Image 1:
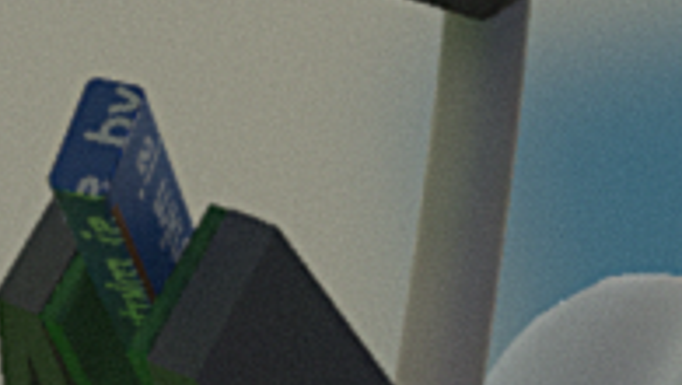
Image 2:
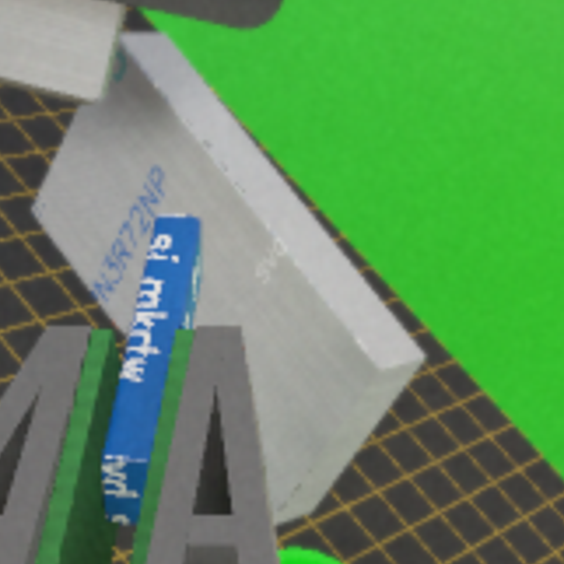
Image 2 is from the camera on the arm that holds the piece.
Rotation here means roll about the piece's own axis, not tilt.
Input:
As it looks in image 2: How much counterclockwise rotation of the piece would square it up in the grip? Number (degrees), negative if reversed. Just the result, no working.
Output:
9
